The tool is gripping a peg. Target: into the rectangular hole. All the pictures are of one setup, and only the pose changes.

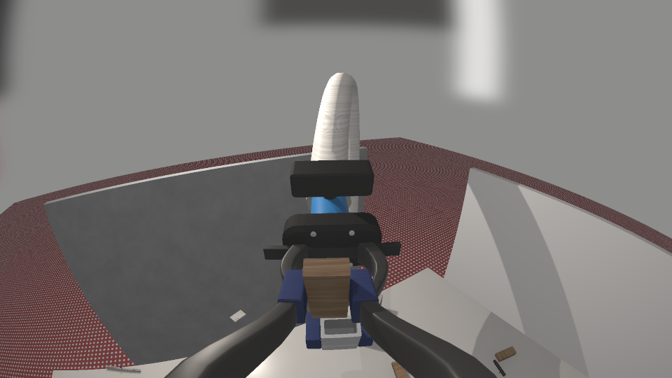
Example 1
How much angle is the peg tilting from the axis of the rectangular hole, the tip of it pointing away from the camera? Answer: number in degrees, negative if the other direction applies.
0
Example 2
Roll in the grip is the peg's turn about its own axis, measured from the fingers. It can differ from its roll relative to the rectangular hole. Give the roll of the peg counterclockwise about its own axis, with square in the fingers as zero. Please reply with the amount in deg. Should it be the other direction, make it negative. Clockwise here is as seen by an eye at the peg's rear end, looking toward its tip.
0
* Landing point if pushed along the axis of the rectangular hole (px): (329, 326)

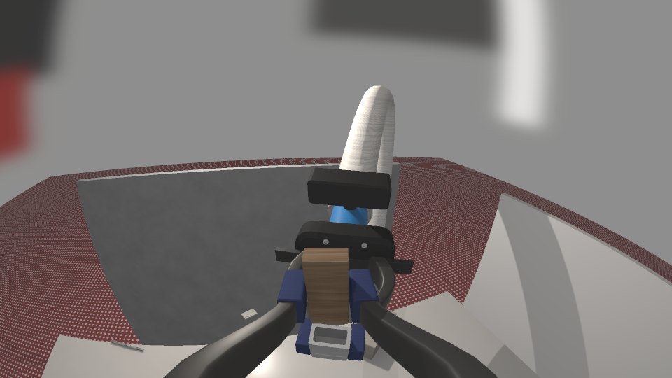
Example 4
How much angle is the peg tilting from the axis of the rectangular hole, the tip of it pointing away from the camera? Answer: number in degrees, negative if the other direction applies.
-11
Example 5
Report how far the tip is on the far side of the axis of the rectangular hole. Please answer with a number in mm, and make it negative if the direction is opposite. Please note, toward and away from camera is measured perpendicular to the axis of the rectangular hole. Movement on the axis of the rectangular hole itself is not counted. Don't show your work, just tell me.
0.0
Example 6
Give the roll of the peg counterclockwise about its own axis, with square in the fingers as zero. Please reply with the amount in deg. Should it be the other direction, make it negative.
-3
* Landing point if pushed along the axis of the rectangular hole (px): (330, 335)

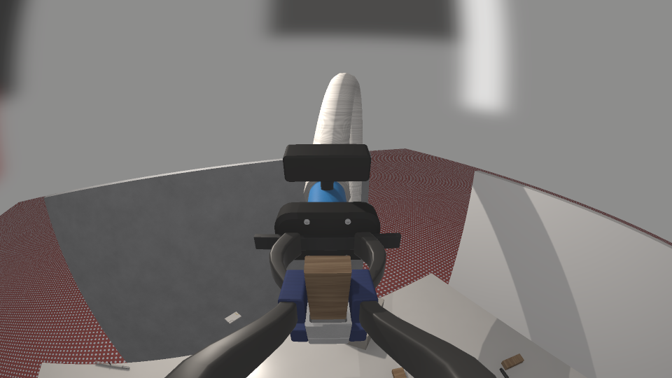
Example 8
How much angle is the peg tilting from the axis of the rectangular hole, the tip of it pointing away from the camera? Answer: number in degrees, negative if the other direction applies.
0
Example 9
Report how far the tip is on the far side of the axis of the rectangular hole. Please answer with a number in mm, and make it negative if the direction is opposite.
0.0
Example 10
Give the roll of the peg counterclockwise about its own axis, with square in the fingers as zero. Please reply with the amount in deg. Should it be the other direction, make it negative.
0
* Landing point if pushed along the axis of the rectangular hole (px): (328, 314)

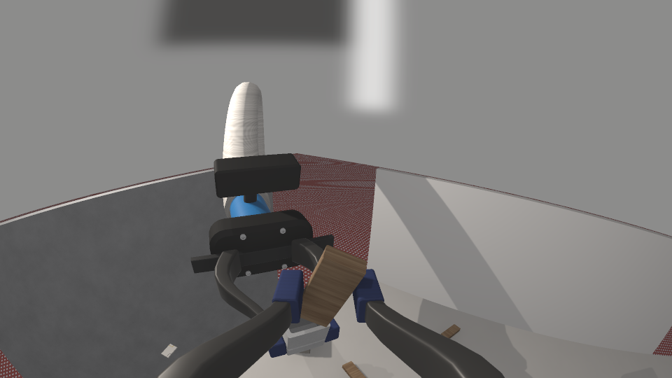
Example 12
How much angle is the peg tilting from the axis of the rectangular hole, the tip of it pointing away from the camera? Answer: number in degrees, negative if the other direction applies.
-7
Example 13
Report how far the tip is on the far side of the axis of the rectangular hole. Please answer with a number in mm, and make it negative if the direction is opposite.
-0.9
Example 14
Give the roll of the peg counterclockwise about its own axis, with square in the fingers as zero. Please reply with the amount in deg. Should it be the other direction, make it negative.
-11
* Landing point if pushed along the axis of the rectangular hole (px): (309, 323)

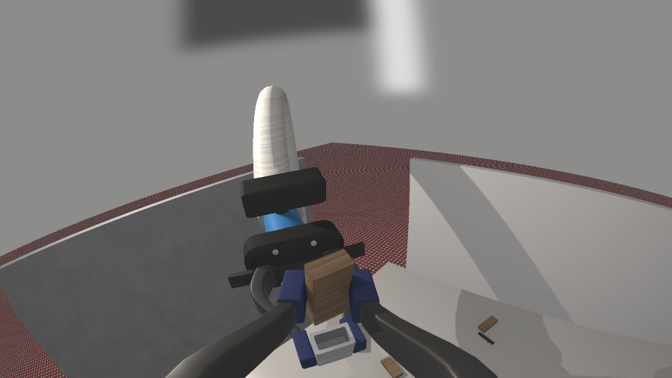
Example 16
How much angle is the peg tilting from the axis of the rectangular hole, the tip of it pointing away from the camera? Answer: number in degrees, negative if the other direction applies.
-1
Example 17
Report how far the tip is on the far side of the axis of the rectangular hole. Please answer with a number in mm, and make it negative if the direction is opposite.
5.8
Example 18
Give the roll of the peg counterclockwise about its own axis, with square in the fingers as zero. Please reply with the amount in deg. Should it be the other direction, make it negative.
28
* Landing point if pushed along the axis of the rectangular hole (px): (327, 329)

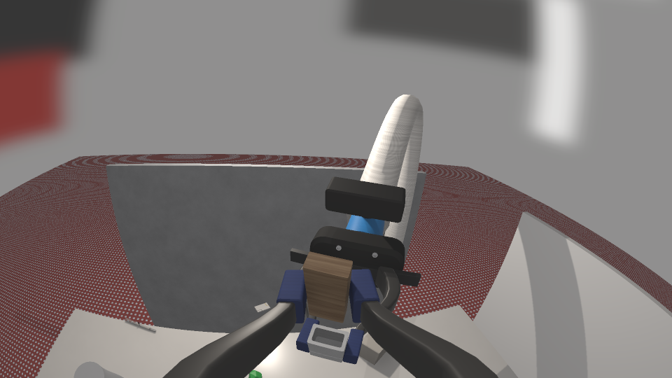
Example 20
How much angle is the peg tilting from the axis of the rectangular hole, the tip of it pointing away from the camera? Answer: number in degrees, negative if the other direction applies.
0
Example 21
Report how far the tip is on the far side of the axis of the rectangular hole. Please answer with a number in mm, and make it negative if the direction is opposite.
0.4
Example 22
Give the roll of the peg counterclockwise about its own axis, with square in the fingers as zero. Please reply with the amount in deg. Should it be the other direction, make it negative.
-16
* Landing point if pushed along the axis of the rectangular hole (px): (328, 336)

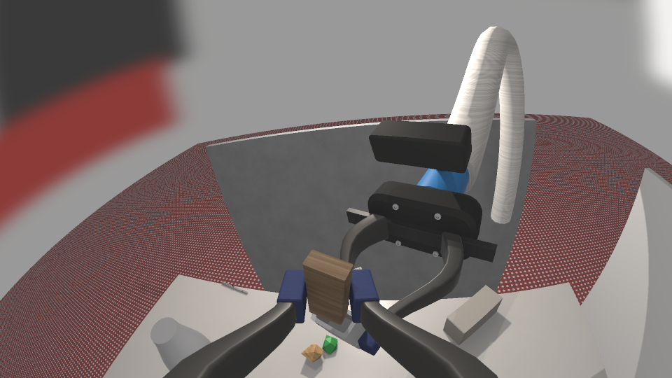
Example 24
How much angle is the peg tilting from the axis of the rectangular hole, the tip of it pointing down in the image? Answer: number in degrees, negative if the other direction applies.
5
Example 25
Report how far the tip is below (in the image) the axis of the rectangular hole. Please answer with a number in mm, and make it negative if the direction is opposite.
-2.0
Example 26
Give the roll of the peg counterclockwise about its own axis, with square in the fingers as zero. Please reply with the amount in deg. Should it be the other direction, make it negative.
-26
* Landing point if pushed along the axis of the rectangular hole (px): (330, 314)
